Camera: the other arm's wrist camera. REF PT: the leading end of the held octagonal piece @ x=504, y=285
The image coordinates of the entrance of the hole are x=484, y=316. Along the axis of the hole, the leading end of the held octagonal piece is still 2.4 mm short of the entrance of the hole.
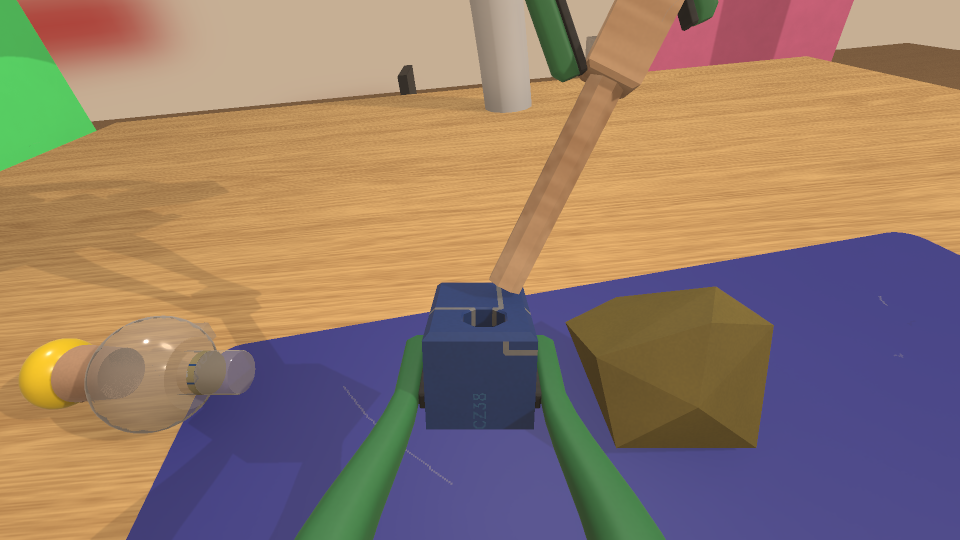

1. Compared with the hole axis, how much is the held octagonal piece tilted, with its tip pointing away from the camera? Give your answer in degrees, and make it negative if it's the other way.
-8
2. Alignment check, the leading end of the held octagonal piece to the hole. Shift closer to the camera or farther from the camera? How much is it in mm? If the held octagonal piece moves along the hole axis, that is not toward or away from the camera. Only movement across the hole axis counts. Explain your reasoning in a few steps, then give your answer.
Tip at x=504, y=285, hole at x=484, y=316
Gap along the axis ≈ 2.4 mm
Pushed straight in, it lands at x=503, y=295
Its miss has a component of 21.5 px farther from the camera
Scale that way ≈ 1.8 px/mm
Offset = 21.5 / 1.8 = 11.9 mm
Answer: closer, 11.9 mm
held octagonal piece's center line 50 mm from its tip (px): x=608, y=77
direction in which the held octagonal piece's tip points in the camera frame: [-0.43, 0.88, 0.18]
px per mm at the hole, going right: 4.8
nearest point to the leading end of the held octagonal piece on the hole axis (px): x=484, y=305
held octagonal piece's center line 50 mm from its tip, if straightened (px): x=508, y=44
